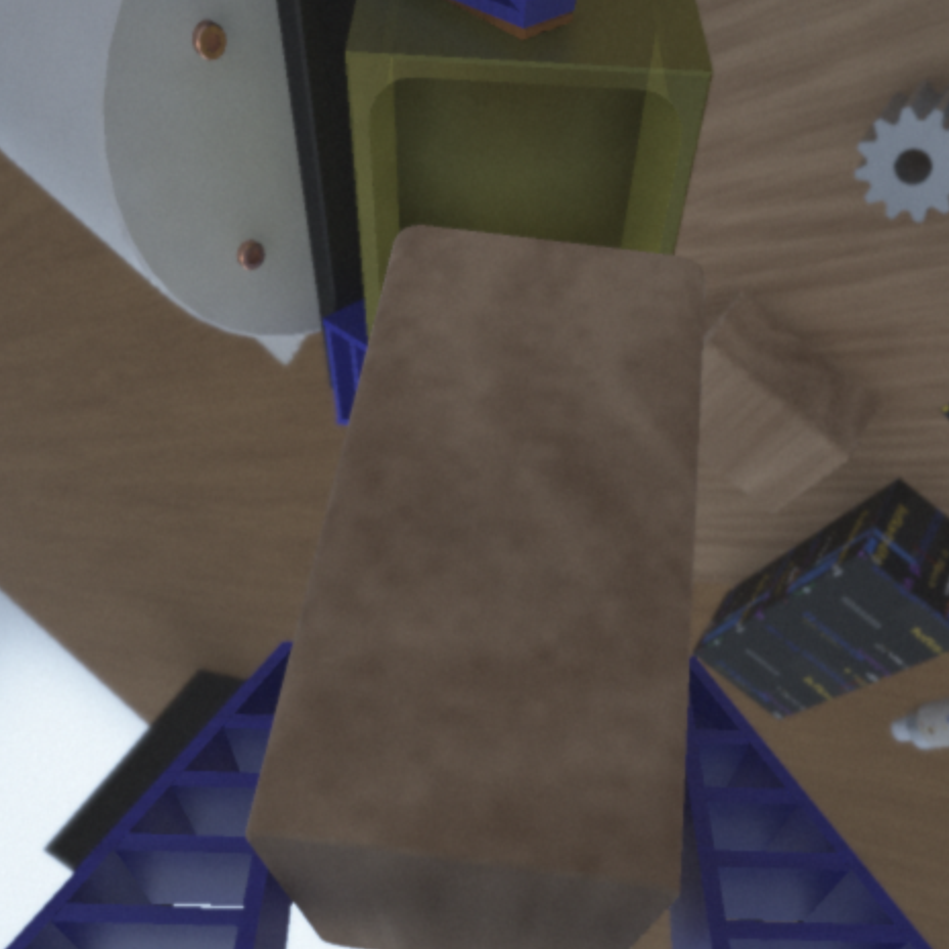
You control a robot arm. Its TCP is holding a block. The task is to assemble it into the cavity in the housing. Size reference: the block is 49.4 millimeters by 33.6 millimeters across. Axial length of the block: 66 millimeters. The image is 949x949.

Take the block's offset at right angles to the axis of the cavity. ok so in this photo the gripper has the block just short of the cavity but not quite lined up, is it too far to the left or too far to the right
too far to the right
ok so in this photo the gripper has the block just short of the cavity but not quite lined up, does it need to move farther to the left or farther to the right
farther to the left
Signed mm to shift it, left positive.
2.6 mm
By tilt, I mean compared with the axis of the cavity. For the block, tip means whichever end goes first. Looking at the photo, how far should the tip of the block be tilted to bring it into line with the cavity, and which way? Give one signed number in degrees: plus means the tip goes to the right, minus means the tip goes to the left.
-7°
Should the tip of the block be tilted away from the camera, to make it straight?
Yes
